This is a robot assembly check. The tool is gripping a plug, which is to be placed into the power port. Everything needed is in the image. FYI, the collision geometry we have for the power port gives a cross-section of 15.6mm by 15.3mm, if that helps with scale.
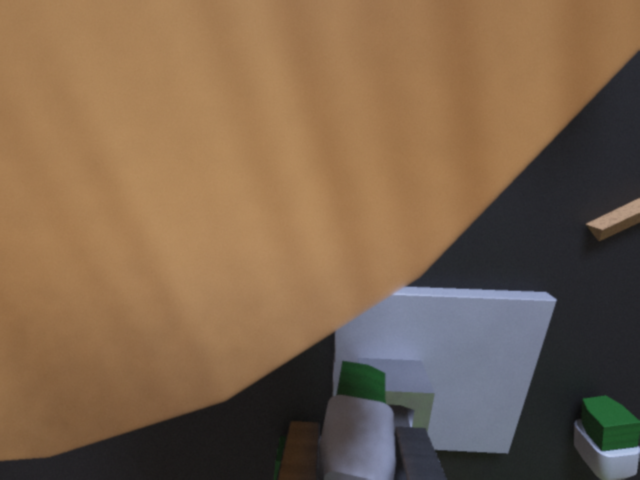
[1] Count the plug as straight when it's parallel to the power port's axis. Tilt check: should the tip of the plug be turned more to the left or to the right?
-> left

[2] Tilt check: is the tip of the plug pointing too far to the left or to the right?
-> right

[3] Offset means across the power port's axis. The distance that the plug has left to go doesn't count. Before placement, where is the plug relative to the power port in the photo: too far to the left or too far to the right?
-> It's too far to the left.

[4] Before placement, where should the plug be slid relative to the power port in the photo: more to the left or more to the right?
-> It should be slid more to the right.

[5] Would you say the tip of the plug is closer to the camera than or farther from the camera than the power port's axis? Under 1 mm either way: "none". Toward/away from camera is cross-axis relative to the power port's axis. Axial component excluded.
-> Closer
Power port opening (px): (394, 419)
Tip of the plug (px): (362, 381)
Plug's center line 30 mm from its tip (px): (355, 466)
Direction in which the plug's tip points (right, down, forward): [0.19, -0.30, 0.93]
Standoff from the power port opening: 10 mm
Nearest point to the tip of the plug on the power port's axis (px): (400, 443)
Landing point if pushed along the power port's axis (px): (359, 360)
